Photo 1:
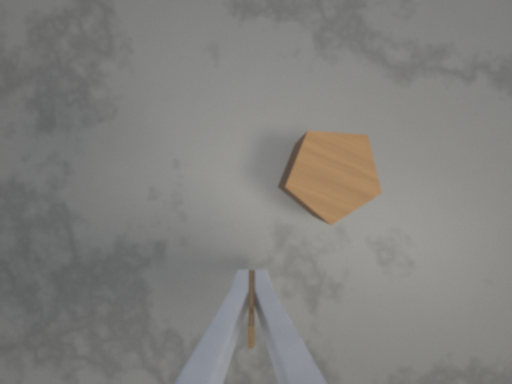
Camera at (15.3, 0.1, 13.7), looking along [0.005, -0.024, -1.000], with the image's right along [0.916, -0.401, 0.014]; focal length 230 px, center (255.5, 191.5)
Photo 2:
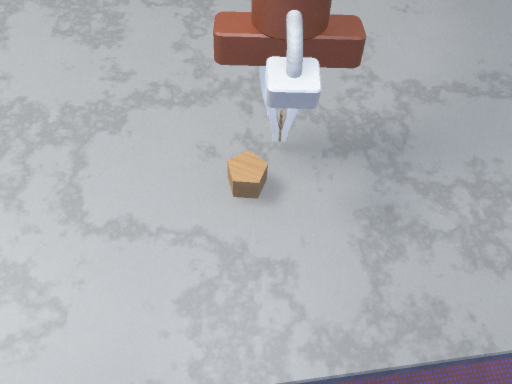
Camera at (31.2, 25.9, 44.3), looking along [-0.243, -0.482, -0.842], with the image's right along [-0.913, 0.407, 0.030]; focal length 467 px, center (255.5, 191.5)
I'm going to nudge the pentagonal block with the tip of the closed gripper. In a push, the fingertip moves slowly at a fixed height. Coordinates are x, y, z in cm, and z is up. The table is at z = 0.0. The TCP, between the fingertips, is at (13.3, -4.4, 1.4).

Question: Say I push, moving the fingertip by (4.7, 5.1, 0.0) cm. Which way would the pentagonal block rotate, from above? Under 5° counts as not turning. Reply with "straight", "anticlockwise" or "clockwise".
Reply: clockwise
